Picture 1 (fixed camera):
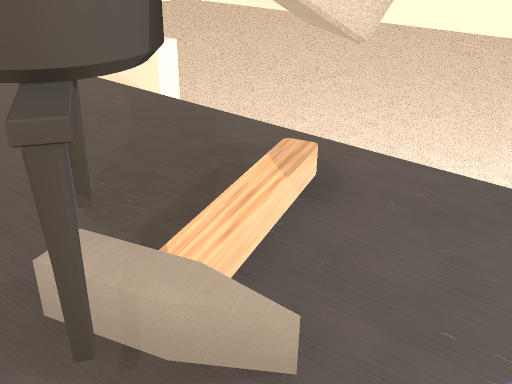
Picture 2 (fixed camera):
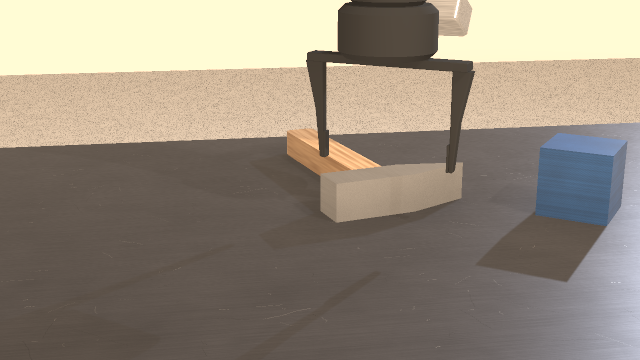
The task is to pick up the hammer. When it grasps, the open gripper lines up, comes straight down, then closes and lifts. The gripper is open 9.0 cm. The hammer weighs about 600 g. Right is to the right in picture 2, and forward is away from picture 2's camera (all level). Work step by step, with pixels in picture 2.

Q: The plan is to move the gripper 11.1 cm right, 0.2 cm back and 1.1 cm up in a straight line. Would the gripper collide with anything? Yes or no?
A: Path of the gripper's tip: [385, 163] to [547, 148]
Height above the table: 4.1 cm to 5.2 cm
Nothing is in the way.
Answer: No
